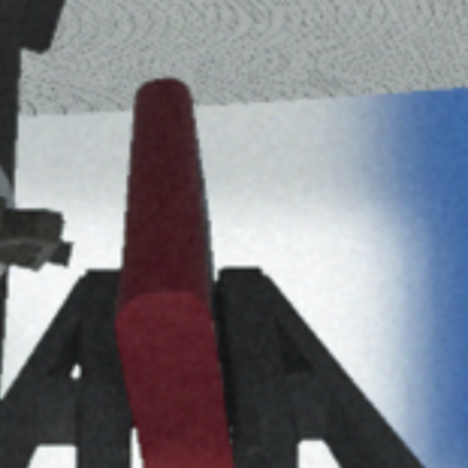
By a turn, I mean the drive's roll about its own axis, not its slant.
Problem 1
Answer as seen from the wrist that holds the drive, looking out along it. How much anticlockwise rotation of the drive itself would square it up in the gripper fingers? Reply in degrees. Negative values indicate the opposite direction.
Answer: -9

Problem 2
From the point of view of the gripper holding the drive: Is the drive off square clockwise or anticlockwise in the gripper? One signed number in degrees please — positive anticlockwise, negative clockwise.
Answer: 9

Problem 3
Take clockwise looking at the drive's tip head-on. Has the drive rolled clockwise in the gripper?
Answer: Yes

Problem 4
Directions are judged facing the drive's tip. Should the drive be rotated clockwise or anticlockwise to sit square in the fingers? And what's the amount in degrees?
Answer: Anticlockwise, 9°
